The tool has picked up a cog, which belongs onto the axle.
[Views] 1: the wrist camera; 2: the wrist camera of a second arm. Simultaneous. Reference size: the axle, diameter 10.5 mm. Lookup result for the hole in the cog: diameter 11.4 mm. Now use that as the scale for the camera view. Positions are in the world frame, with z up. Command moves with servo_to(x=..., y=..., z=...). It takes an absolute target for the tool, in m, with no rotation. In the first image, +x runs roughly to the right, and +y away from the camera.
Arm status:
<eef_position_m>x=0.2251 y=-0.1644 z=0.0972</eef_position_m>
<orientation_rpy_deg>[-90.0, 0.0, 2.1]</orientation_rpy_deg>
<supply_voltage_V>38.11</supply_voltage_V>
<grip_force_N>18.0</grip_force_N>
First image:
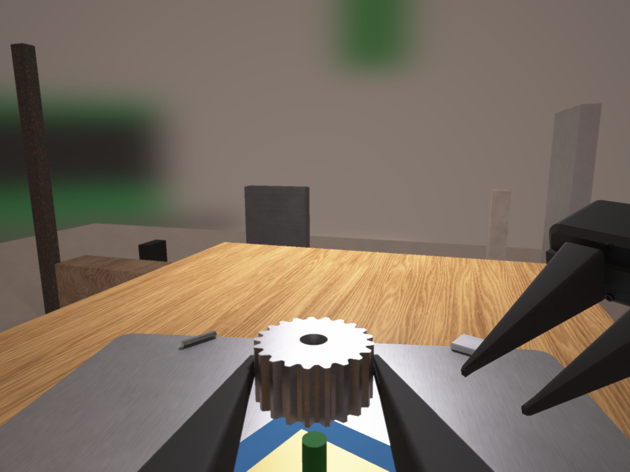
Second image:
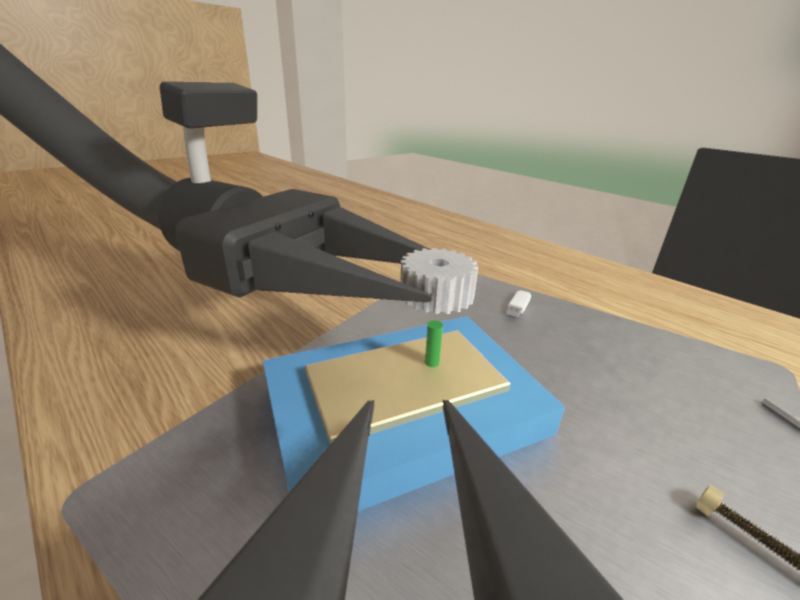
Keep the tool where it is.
servo_to(x=0.2251, y=-0.1644, z=0.0972)
